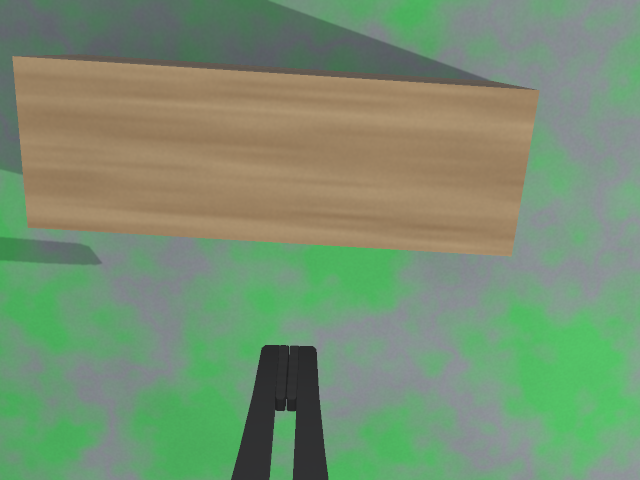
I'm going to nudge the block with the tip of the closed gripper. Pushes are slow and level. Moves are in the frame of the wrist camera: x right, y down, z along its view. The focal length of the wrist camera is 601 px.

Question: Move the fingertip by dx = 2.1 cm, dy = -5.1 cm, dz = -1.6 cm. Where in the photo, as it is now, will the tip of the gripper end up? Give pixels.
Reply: (391, 107)

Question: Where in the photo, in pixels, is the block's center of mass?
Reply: (279, 148)

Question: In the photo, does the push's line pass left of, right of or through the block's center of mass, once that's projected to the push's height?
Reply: Right of it

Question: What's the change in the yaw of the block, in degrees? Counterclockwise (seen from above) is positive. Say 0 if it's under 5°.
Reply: 30
